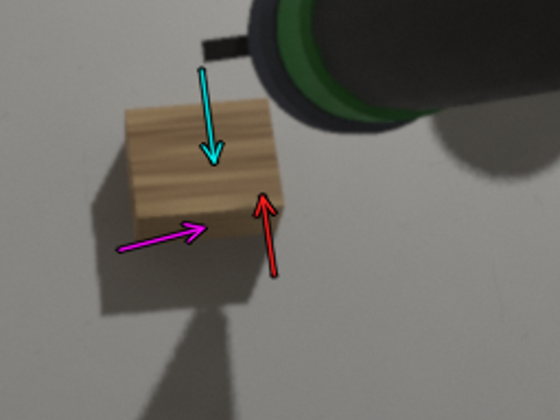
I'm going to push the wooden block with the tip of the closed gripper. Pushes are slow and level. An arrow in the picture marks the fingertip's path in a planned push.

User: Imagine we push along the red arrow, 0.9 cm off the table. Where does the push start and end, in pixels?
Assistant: From (274, 275) to (262, 197)

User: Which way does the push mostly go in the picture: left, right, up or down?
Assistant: up

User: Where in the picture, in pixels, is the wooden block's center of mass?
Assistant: (201, 171)

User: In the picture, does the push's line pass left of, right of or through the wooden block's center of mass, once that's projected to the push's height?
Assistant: Right of it

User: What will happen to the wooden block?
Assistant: It slides, and turns counterclockwise by about 20° (seen from above).
